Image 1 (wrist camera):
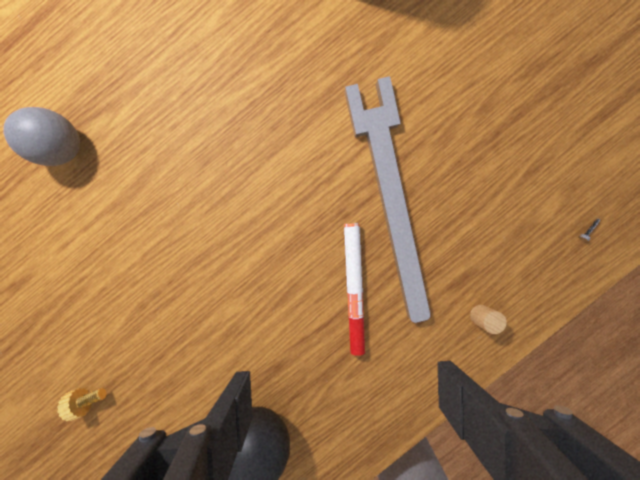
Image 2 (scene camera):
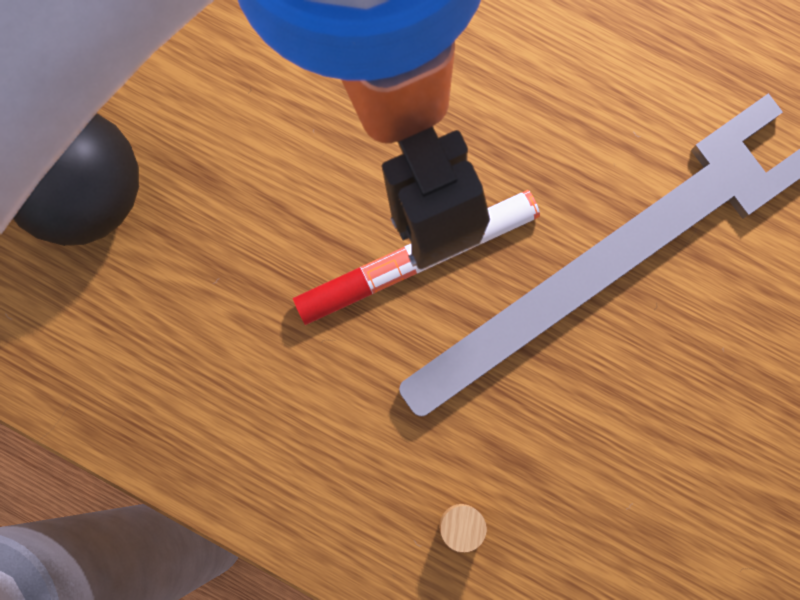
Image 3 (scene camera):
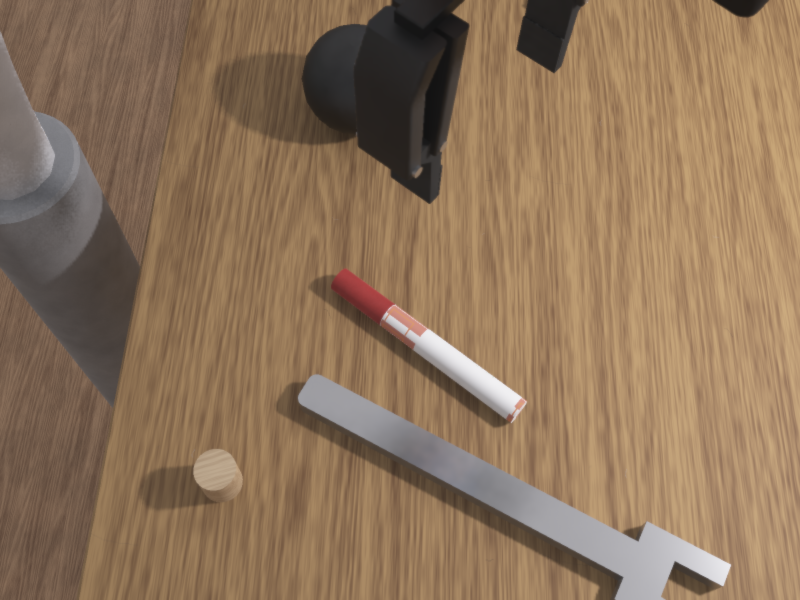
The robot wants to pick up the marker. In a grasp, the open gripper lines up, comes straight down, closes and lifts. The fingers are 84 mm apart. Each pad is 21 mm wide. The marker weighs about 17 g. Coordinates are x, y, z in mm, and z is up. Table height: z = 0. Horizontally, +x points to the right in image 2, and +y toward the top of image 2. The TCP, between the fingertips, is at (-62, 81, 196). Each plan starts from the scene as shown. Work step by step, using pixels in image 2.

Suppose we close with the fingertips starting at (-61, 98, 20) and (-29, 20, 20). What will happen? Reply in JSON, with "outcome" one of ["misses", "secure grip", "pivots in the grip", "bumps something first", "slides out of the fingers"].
Open fingertips: (387, 178) and (447, 322)
Their height above the table: 20 mm
Way in: clear.
Between the pads: nothing. They close 4 mm short of it.
Answer: {"outcome": "misses"}

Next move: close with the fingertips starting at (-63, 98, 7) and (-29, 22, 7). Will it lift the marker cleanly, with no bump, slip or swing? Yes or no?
Open fingertips: (382, 183) and (447, 322)
Their height above the table: 7 mm
Way in: clear.
The fingers overlap it by 9 mm from their tips.
Width at the pads: 15 mm
Once gripped, the pads press on it head-on.
Weight: about 17 g
Center of mass: (416, 257), 1 mm horizontally from the middle of where it's gripped
The pads can hold that.
Answer: Yes

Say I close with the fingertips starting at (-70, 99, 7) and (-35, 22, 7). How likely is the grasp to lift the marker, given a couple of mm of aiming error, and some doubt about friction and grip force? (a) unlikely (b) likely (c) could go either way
Open fingertips: (371, 182) and (435, 321)
Their height above the table: 7 mm
Way in: clear.
The fingers overlap it by 9 mm from their tips.
Width at the pads: 16 mm
Once gripped, the pads press on it head-on.
Weight: about 17 g
Center of mass: (416, 257), 5 mm horizontally from the middle of where it's gripped
The pads can hold that.
Answer: b
